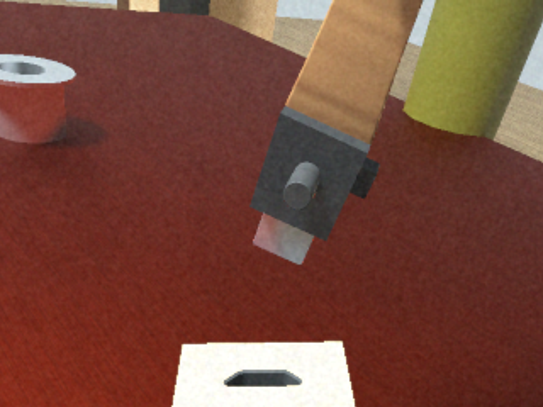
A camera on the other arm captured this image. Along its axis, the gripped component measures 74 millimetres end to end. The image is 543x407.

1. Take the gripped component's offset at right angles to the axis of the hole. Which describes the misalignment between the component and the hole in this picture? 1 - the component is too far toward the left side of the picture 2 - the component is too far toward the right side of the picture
2
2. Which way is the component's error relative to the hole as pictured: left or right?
Right
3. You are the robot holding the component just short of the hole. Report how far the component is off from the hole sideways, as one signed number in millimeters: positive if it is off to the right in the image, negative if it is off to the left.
+1.6 mm
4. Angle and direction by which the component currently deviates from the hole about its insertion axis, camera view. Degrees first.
15° clockwise
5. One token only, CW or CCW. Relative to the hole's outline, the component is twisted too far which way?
CW
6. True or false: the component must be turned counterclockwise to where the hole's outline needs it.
True
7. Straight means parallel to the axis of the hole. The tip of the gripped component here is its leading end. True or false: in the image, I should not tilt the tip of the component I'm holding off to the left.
True
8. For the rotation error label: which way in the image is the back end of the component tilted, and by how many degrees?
Right, 19°
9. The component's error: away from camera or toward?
Away from the camera.
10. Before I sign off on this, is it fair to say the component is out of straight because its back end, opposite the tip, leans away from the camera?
No
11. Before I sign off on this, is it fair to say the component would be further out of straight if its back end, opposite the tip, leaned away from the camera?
No
